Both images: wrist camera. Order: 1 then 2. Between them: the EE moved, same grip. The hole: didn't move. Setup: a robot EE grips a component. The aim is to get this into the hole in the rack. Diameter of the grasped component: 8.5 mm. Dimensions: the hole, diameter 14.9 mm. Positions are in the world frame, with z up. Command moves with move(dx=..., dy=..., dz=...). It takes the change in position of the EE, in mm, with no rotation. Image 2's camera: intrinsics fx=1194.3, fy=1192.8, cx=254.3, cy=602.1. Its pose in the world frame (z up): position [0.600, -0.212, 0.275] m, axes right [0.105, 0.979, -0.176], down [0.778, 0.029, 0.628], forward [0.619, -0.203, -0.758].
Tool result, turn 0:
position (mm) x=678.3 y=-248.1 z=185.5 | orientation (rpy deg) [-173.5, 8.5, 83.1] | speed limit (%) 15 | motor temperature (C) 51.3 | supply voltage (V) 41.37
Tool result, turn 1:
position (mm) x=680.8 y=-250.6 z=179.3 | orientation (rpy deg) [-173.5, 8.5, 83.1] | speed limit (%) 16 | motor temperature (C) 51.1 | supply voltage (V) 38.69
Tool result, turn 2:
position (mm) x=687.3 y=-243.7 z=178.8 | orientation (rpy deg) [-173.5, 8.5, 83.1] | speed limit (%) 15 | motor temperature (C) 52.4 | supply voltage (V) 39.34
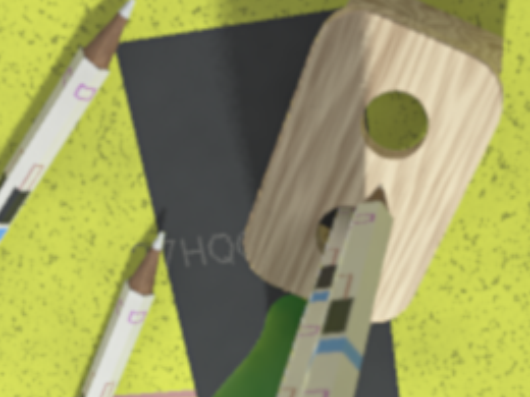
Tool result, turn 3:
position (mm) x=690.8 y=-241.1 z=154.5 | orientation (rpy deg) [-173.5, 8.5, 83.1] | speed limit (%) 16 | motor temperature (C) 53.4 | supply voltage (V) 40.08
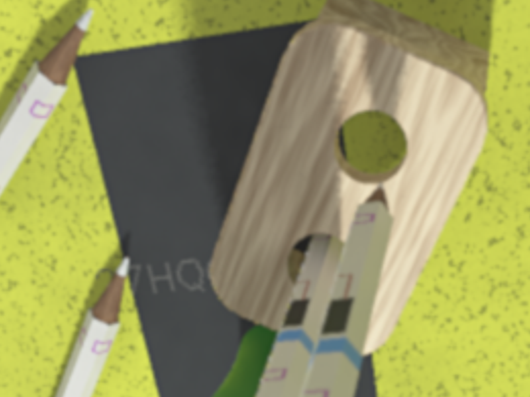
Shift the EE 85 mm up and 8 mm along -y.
move(dx=0.0, dy=-8.0, dz=85.0)
